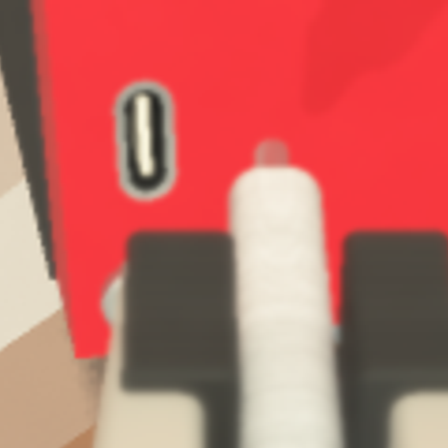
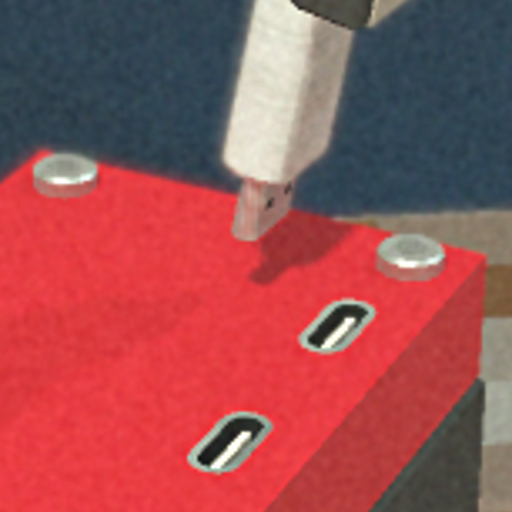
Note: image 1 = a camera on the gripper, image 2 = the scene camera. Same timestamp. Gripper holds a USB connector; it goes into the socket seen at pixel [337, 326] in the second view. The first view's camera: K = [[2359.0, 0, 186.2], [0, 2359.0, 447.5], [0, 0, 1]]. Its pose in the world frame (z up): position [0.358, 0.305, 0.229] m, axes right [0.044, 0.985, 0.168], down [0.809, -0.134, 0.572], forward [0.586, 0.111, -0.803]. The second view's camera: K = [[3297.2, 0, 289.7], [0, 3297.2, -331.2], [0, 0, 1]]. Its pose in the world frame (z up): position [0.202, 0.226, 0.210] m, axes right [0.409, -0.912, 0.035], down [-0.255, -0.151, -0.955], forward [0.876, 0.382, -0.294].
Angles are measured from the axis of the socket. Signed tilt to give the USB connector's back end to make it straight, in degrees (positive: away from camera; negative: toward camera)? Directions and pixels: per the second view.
+3°

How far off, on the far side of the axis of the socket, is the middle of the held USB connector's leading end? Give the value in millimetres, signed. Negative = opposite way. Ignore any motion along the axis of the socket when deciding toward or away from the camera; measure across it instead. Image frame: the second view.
4.0
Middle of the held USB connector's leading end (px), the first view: (271, 186)
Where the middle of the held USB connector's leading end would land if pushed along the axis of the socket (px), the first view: (251, 138)
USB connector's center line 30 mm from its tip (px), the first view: (284, 418)

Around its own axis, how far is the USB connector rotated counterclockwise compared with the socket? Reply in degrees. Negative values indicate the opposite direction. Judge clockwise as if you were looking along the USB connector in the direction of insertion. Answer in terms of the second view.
-2
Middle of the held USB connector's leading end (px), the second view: (259, 223)
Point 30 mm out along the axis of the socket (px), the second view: (351, 14)
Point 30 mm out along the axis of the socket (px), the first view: (214, 350)

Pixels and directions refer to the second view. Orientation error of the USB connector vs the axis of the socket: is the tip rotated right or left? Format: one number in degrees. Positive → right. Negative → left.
-9
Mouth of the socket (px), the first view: (145, 141)
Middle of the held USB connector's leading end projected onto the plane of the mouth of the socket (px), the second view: (256, 301)

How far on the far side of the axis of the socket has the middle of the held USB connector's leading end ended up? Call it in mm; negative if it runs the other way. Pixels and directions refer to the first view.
3.0

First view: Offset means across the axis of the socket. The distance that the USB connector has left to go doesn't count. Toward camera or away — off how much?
3.0 mm away from the camera.
